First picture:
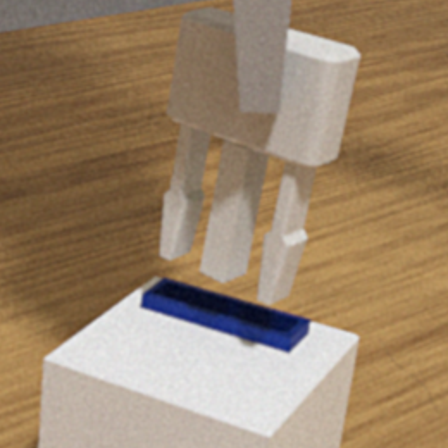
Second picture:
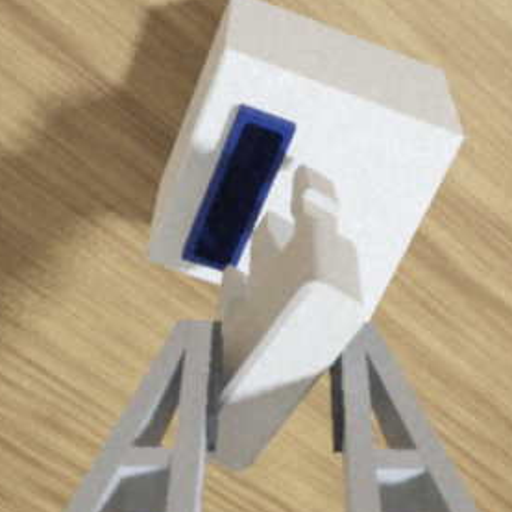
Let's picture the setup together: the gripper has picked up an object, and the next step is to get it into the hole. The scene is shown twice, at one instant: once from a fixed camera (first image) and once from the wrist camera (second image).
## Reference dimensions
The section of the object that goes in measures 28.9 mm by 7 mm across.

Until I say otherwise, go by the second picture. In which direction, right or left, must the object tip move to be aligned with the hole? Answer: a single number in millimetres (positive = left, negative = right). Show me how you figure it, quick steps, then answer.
Tip at [276, 230], hole at [236, 196]
Gap along the axis ≈ 10.2 mm
Pushed straight in, it lands at [277, 202]
Its miss has a component of 40.5 px right
Scale that way ≈ 5.52 px/mm
Offset = 40.5 / 5.52 = 7.3 mm
=> 7.3

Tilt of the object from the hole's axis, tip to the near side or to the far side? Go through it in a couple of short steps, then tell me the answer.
If it were straight, the object would be seen about 30° from end-on
It's seen about 26° from end-on
Its tail end leans 30 - 26 = 4° to the near side, so its tip points to the far side
=> Far side

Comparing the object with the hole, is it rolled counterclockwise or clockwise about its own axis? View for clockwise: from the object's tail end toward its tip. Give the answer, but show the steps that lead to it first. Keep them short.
Across its tip, its midline runs from [259, 220] to [293, 240]
Matched to the hole, that would run from [257, 223] to [295, 237]
So it's rolled about 11° clockwise
=> Clockwise

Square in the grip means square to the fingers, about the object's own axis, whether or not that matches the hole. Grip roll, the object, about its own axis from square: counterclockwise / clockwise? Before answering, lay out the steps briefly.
Across its tip, its midline runs from [259, 220] to [293, 240]
Square in the fingers, that would run from [256, 230] to [296, 230]
So it's rolled about 32° clockwise
=> Clockwise

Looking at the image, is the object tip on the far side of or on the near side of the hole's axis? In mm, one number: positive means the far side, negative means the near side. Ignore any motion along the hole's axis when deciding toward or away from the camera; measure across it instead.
0.8
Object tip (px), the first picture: [222, 274]
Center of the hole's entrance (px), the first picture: [224, 306]
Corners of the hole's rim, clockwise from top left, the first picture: [151, 293], [167, 281], [301, 319], [286, 334]
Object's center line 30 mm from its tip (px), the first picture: [250, 126]
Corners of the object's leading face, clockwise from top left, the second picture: [300, 162], [335, 182], [254, 294], [220, 276]
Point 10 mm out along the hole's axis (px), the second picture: [234, 223]
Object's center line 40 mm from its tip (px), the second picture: [274, 354]
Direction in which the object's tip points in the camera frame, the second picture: [-0.01, -0.47, 0.88]
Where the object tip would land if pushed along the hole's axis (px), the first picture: [216, 321]

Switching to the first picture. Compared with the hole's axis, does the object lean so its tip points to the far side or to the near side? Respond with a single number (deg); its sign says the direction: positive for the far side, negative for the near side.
0
